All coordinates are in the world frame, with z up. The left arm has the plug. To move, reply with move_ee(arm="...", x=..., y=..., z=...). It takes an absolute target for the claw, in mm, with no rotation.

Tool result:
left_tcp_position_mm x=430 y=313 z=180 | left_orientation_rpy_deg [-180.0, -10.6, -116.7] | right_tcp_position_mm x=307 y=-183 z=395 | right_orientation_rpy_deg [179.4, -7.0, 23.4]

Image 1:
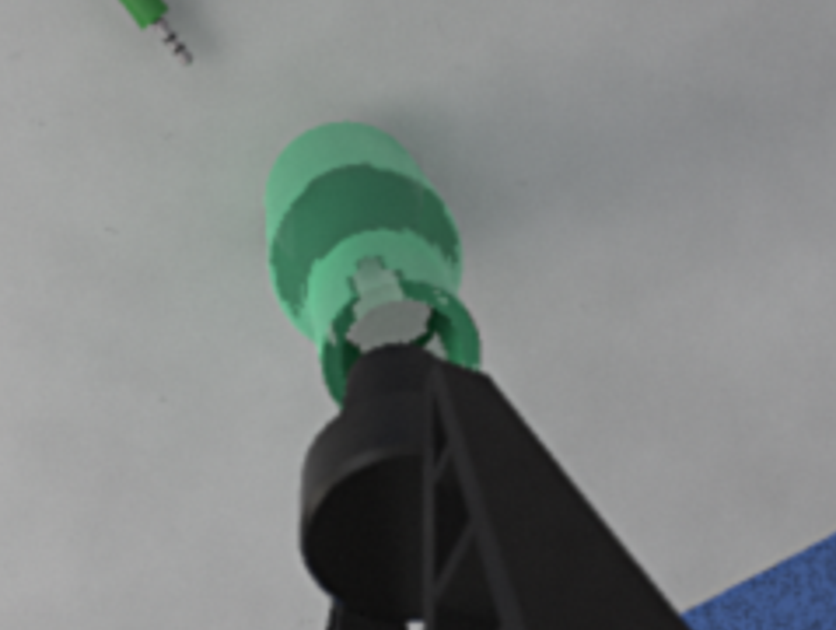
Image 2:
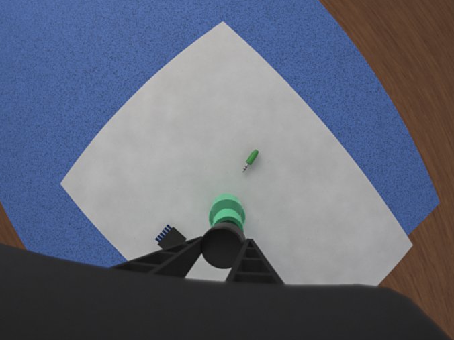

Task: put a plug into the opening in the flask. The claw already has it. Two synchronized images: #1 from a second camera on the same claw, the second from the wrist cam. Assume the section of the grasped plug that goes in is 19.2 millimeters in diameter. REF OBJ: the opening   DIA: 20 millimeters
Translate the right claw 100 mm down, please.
move_ee(arm="right", x=307, y=-183, z=295)
